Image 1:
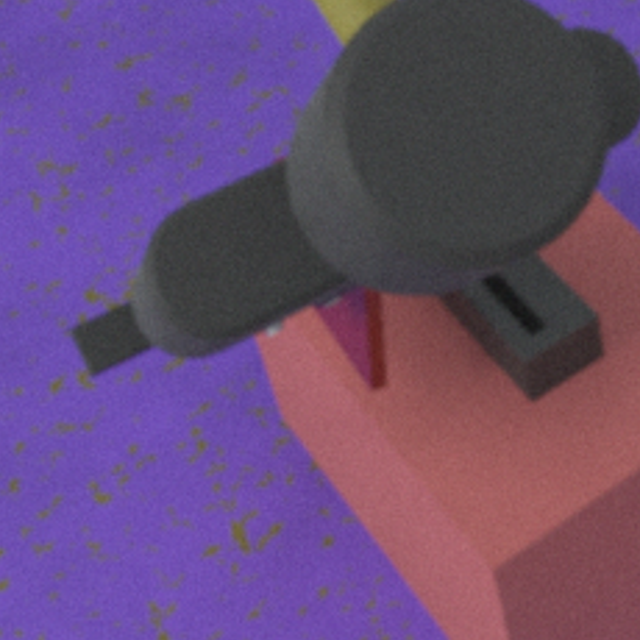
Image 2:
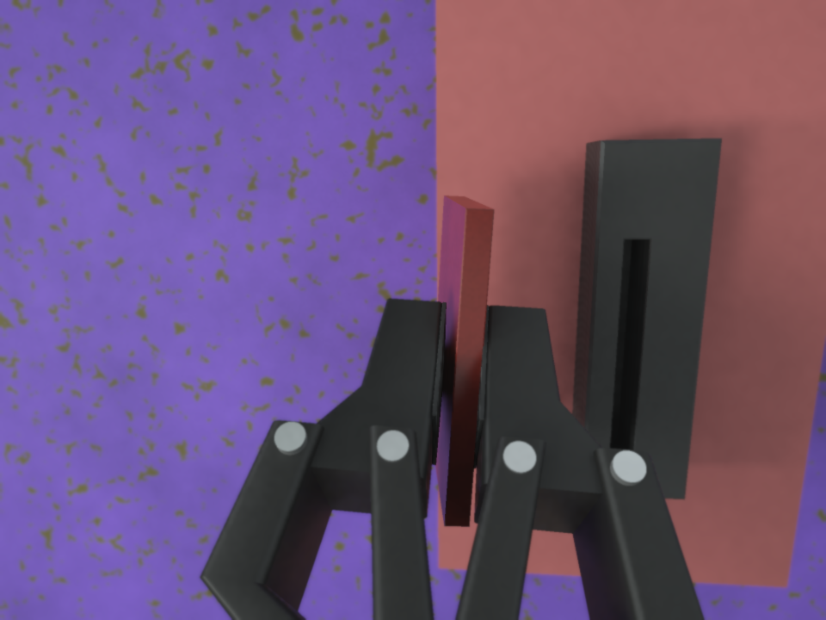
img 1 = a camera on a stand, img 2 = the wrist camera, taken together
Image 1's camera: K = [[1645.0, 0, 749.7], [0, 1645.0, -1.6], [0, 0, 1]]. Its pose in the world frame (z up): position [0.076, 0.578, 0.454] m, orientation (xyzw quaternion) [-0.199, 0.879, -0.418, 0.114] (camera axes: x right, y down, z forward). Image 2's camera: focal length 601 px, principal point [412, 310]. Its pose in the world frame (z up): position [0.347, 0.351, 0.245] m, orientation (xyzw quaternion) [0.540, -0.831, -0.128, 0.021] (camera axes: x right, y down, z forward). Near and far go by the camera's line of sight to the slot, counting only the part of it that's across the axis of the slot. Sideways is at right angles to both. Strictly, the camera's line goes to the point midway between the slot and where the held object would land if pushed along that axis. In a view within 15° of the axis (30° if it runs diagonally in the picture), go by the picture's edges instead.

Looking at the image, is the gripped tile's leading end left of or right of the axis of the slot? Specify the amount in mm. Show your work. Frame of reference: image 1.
Leading end at [334, 324], slot at [483, 271]
Gap along the axis ≈ 0.6 mm
Pushed straight in, it lands at [334, 325]
Its miss has a component of 157.4 px left
Scale that way ≈ 3.74 px/mm
Offset = 157.4 / 3.74 = 42.1 mm
So: 42.1 mm left
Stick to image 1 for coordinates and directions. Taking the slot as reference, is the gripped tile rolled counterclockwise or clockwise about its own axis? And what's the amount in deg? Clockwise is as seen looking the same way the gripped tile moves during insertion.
4° clockwise
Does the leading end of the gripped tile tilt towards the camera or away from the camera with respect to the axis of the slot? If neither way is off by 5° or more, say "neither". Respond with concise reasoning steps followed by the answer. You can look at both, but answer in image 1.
If it were straight, the gripped tile would be seen about 43° from end-on
It's seen about 46° from end-on
Its tail end leans 46 - 43 = 3° away from the camera, so its leading end points towards the camera
So: neither
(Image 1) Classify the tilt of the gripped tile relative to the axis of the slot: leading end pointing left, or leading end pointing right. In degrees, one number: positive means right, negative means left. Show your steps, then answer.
Leading end at [334, 324]
10 mm back along its center line: [331, 297]
If it were straight, that would be at [326, 299]
The difference has a component of 5.1 px right
At about 3.9 px/mm, that's 5.1 / 3.9 = 1.3 mm
Its tail end leans asin(1.3 / 10) = 7° that way, so its leading end points left
So: -7
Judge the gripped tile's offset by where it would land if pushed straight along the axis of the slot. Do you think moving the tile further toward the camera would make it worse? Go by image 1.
Yes
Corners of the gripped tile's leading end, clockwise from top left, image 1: [284, 267], [299, 261], [387, 386], [371, 393]
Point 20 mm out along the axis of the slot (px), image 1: [473, 221]
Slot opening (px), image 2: [628, 364]
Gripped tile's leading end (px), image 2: [446, 319]
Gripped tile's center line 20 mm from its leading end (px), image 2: [455, 345]
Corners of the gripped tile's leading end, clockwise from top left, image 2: [443, 195], [464, 196], [448, 432], [430, 431]
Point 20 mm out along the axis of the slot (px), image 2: [653, 397]
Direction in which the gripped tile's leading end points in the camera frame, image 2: [-0.04, -0.24, 0.97]
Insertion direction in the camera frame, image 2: [0.10, -0.23, 0.97]
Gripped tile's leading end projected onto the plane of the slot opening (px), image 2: [446, 318]
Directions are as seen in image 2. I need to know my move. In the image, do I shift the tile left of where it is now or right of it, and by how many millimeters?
Right of it, 35.4 mm
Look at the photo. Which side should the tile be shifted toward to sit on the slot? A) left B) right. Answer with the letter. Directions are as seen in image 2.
B
